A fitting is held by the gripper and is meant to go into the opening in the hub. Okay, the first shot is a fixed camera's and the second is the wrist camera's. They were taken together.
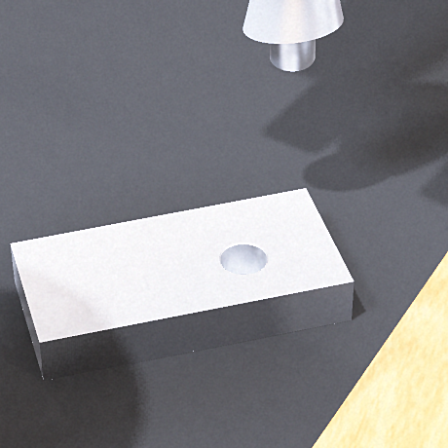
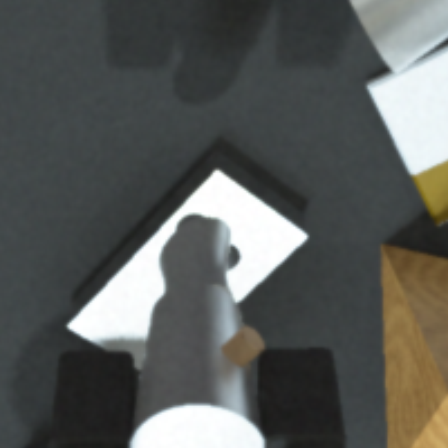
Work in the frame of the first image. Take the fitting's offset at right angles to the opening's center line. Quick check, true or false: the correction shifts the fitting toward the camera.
True
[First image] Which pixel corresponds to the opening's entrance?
(243, 258)
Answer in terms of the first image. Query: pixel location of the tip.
(292, 59)
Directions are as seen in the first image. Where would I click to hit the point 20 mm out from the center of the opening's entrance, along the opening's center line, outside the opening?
(244, 141)
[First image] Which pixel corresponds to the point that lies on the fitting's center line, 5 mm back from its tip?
(293, 28)
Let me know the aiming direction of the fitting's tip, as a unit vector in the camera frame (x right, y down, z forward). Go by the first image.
[0.07, 0.74, 0.67]
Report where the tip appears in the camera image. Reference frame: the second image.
(194, 228)
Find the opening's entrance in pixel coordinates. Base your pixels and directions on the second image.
(222, 257)
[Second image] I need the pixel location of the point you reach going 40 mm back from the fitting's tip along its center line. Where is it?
(196, 401)
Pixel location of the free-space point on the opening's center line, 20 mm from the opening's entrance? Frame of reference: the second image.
(225, 327)
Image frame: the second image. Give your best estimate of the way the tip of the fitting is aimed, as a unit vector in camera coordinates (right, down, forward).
[0.00, -0.66, 0.75]
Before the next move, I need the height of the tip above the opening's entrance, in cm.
1.96 cm
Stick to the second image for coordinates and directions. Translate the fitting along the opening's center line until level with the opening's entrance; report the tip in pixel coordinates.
(193, 162)
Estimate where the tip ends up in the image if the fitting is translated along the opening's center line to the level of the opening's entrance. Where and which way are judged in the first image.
(289, 172)
